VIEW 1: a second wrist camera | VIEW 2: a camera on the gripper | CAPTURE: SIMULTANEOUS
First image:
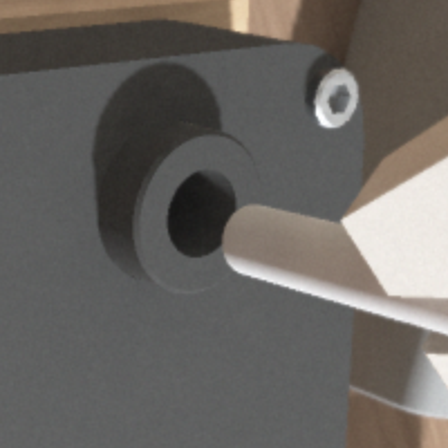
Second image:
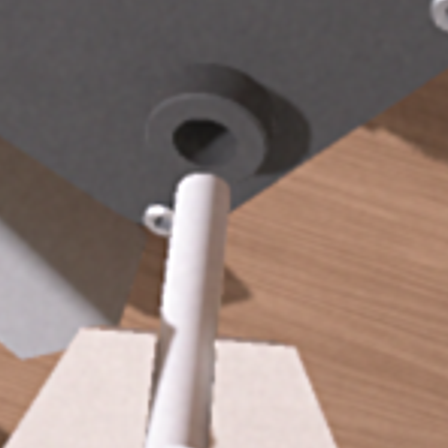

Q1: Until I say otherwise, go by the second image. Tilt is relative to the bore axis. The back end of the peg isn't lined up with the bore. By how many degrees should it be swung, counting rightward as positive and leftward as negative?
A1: -7°
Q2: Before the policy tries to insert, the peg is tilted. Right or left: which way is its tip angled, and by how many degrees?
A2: Left, 7 degrees
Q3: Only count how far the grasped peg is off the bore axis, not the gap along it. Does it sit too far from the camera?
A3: No.
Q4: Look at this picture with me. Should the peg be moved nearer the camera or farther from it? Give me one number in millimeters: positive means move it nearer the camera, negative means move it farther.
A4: -2.3 mm
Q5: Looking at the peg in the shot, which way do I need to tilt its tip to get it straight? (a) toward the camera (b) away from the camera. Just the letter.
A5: a
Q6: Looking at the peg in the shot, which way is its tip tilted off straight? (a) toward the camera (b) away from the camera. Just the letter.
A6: b
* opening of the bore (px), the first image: (202, 213)
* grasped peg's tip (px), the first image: (251, 239)
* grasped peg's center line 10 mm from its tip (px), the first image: (328, 259)
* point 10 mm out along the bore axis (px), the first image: (280, 239)
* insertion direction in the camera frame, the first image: [-0.61, -0.24, 0.76]
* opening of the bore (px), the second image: (205, 143)
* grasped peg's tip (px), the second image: (204, 192)
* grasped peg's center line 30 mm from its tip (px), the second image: (178, 427)
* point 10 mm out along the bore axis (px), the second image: (186, 206)
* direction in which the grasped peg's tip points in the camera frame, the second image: [0.14, -0.79, 0.59]
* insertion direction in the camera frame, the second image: [0.26, -0.80, 0.54]
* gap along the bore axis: 9.4 mm
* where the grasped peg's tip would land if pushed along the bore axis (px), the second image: (221, 133)
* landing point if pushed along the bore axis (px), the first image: (178, 215)
